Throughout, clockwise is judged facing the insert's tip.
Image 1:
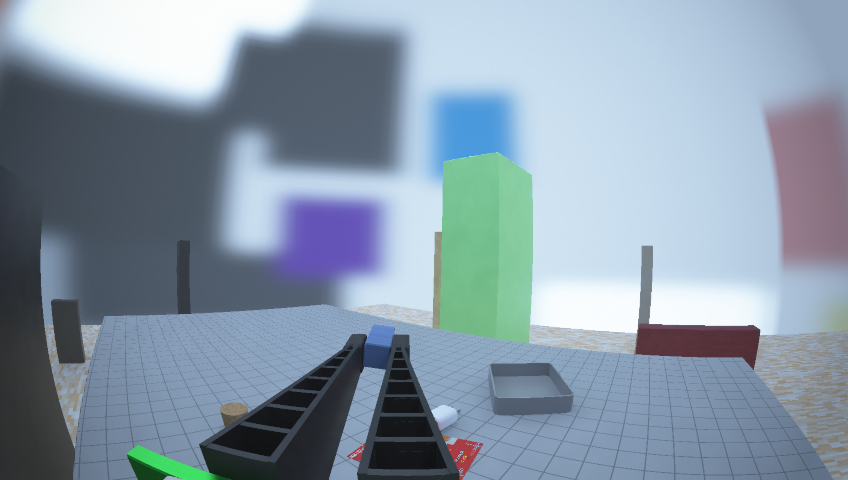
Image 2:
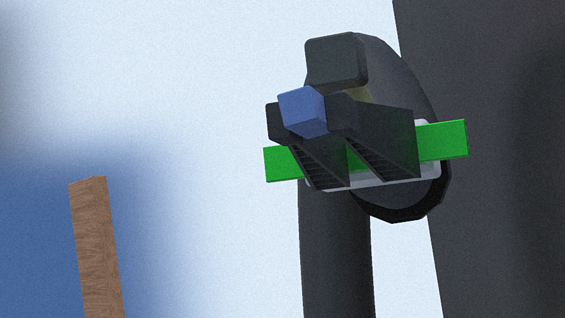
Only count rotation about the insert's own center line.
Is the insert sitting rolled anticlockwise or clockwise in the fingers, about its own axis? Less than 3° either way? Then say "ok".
Anticlockwise
